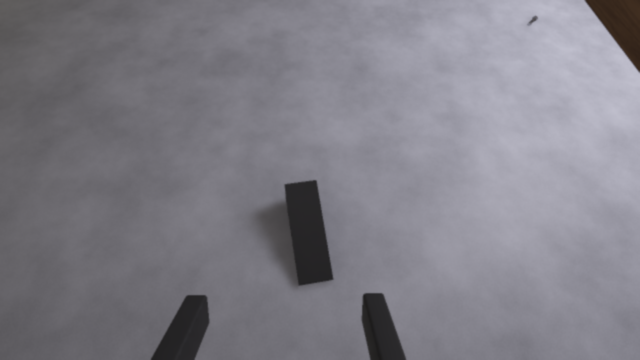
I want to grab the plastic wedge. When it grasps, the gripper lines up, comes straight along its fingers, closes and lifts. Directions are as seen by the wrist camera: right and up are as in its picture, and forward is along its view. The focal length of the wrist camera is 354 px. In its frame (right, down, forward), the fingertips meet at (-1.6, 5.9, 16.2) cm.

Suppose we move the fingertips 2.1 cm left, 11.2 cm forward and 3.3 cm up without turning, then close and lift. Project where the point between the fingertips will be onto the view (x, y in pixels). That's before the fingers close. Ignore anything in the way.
(272, 213)

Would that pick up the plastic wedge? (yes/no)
no

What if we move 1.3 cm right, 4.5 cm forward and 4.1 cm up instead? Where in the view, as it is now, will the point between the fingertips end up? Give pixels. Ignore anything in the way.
(315, 211)

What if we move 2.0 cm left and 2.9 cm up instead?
(243, 244)
